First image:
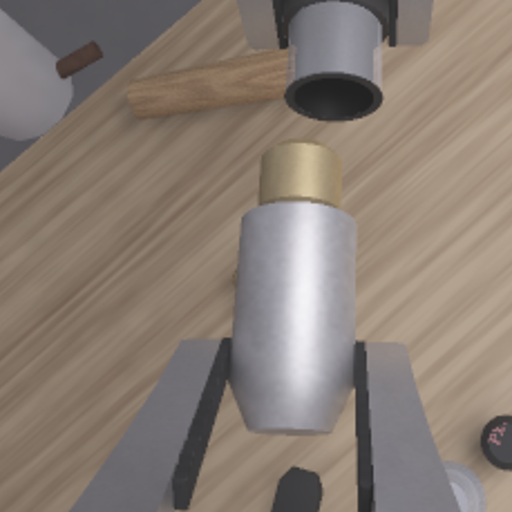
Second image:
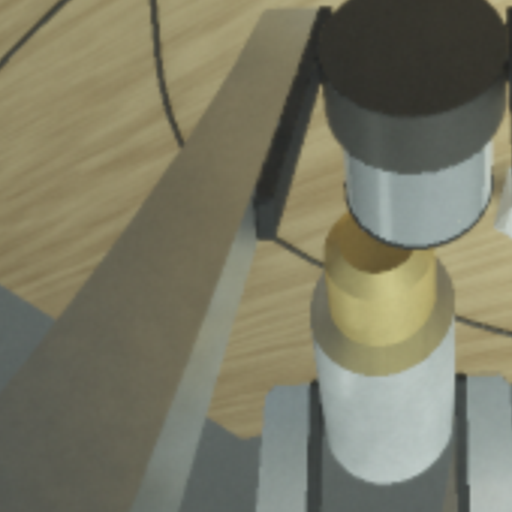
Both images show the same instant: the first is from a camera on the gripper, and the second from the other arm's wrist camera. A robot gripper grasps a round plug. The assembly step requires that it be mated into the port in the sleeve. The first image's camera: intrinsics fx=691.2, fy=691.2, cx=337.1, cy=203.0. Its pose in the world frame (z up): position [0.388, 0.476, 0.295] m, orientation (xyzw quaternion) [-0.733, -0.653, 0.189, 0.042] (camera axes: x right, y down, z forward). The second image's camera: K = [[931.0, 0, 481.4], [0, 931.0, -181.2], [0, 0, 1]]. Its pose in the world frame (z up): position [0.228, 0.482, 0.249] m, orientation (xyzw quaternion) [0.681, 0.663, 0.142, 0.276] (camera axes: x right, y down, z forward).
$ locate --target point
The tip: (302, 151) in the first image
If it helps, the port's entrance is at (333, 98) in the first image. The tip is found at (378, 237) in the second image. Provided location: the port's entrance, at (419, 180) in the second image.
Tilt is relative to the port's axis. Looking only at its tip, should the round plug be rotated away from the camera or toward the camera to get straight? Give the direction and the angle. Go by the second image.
Toward the camera, 2°

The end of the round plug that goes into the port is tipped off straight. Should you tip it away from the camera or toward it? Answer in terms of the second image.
toward
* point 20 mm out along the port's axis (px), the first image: (331, 199)
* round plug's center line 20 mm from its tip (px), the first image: (297, 257)
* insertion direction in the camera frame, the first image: [0.02, -0.94, 0.35]
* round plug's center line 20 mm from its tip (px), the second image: (384, 328)
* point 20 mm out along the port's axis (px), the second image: (422, 275)
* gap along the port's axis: 11 mm
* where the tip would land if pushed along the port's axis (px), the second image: (374, 183)
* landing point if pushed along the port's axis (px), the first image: (304, 97)

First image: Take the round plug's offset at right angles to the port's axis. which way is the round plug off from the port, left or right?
left

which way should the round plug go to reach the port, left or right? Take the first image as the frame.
right
